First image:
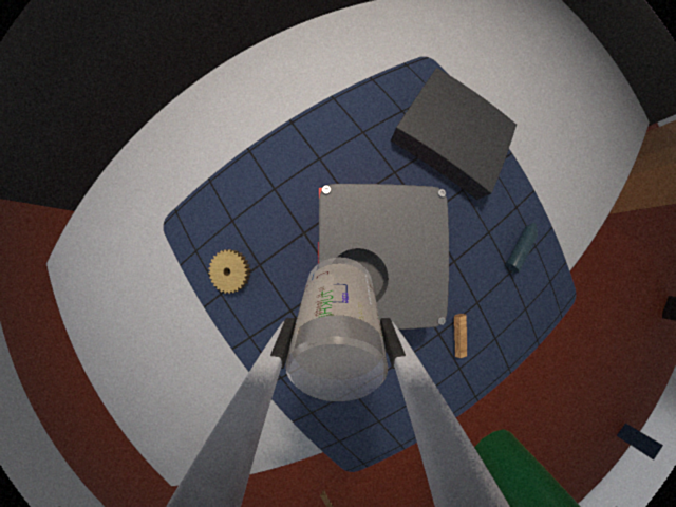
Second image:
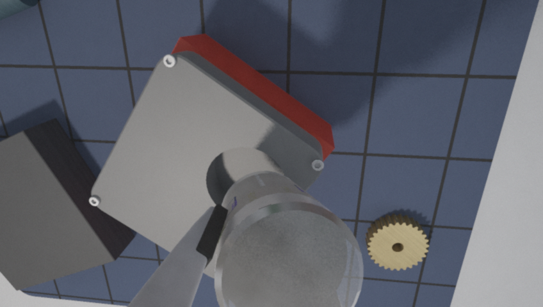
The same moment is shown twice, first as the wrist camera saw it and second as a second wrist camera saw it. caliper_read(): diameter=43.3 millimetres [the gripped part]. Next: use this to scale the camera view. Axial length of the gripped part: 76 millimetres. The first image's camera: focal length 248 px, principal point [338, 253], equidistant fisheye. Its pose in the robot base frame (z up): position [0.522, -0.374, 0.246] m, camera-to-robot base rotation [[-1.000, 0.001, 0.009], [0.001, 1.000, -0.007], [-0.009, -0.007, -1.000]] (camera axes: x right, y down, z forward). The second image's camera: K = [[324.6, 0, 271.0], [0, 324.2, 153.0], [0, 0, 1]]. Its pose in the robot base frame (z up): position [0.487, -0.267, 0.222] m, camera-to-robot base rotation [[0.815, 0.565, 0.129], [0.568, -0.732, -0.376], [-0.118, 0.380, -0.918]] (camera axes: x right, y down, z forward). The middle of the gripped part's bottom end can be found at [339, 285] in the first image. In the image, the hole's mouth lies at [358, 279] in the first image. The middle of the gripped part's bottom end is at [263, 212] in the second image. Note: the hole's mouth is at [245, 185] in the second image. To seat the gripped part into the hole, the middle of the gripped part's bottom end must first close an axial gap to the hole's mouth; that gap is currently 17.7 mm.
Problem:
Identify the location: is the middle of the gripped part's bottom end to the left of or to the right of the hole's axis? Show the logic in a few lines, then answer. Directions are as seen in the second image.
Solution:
Leading end at [263, 212], hole at [245, 185]
Gap along the axis ≈ 17.7 mm
Pushed straight in, it lands at [268, 195]
Its miss has a component of 24.4 px right
Scale that way ≈ 1.78 px/mm
Offset = 24.4 / 1.78 = 13.7 mm
=> right
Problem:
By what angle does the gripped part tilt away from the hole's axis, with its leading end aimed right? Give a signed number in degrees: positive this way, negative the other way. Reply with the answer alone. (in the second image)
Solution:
-8
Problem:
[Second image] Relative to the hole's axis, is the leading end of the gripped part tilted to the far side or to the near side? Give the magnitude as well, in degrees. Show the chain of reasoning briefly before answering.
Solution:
Leading end at [263, 212]
50 mm back along its center line: [278, 246]
If it were straight, that would be at [244, 286]
The difference has a component of 39.9 px to the near side
At about 2.15 px/mm, that's 39.9 / 2.15 = 18.6 mm
Its rear end leans asin(18.6 / 50) = 22° that way, so its leading end points to the far side
=> 22 degrees to the far side
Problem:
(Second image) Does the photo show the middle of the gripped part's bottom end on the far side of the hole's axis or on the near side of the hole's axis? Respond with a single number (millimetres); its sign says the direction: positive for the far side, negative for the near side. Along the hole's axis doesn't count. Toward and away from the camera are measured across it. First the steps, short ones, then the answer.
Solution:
Leading end at [263, 212], hole at [245, 185]
Gap along the axis ≈ 17.7 mm
Pushed straight in, it lands at [268, 195]
Its miss has a component of 2.5 px to the far side
Scale that way ≈ 1.55 px/mm
Offset = 2.5 / 1.55 = 1.6 mm
=> 1.6
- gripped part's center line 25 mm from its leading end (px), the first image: [338, 307]
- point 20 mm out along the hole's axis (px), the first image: [360, 282]
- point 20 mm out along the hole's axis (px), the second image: [238, 203]
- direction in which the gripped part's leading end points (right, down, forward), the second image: [-0.13, -0.07, 0.99]
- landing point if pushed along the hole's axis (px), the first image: [339, 282]
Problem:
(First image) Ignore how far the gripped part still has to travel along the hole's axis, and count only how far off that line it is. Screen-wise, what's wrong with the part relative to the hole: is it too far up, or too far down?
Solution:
It's too far down on the screen.
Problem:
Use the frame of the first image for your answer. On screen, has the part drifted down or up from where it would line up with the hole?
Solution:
Down
